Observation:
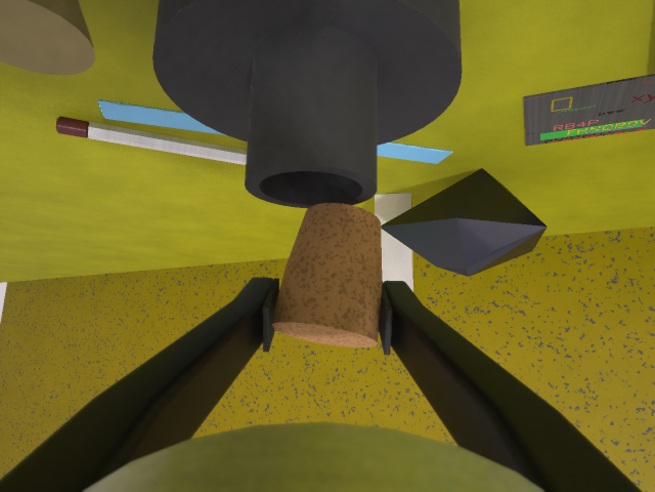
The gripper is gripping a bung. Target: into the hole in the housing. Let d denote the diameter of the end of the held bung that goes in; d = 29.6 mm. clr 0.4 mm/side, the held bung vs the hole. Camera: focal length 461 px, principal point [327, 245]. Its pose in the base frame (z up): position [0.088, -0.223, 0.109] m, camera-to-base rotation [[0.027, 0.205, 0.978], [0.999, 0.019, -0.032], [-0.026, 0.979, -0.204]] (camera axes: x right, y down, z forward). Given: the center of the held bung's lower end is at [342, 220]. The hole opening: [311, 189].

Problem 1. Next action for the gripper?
Swing the bung's tail end 8° right and 9° away from the camera, pivoting on its leading end. Shift the bung 10.0 mm left and 11.9 mm towards the camera. Then guide it straight in.

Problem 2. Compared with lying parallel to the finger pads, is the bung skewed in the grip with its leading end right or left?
Right

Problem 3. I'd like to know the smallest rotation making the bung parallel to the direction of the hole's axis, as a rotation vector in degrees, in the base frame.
[-8, 9, 0]

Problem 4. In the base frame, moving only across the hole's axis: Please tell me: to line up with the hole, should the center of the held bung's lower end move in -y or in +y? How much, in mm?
9.6 mm -y

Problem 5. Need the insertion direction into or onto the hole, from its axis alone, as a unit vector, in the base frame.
[0.00, 0.00, -1.00]

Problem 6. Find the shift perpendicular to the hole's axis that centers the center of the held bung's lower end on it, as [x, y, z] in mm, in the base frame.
[-12.2, -9.6, 0.0]
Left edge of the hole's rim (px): [259, 188]
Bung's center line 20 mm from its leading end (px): [332, 280]
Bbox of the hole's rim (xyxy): [259, 171, 362, 204]
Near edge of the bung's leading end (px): [345, 204]
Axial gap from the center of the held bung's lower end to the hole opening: 5.8 mm
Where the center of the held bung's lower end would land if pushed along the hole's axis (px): [343, 202]
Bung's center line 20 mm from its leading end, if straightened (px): [341, 283]
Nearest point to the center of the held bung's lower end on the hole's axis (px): [310, 208]
